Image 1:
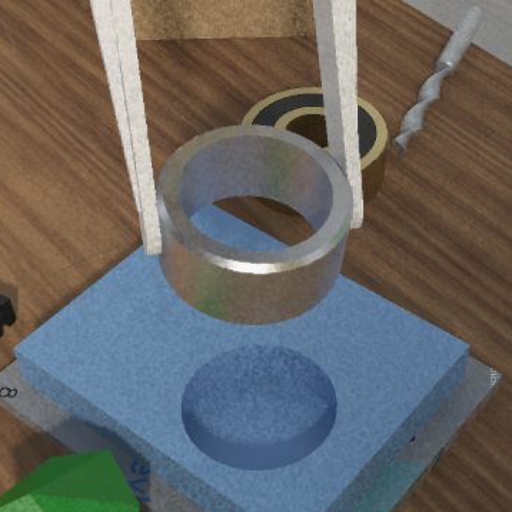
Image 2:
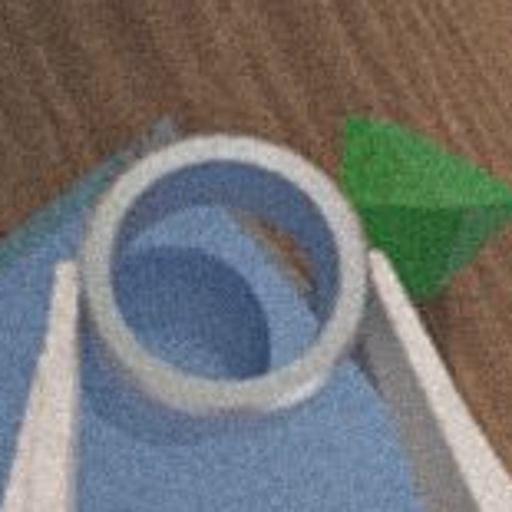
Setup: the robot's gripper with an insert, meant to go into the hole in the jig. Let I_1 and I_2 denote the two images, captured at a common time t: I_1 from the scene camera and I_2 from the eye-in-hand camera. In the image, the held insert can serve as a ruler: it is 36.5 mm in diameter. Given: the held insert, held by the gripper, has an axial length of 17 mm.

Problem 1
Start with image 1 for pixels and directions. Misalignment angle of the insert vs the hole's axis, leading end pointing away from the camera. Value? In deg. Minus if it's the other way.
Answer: 6.6
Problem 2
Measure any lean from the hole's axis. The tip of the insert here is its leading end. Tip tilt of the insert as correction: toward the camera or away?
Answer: As correction, the tip should be tilted 6.6° toward the camera.
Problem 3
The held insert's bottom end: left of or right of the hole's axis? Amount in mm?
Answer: 0.0 mm
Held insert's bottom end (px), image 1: (250, 249)
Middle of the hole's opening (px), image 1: (259, 404)
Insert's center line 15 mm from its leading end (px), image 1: (255, 198)
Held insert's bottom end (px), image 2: (215, 303)
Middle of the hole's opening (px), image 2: (172, 343)
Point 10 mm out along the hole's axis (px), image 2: (179, 338)
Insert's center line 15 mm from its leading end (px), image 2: (224, 270)
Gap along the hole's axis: 51.9 mm
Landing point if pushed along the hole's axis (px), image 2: (172, 342)
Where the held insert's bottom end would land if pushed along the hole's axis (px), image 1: (259, 405)
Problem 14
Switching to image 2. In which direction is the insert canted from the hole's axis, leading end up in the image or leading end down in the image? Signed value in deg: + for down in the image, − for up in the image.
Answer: 7.4
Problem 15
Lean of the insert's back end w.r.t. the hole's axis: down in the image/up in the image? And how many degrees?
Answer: Up, 7.4°
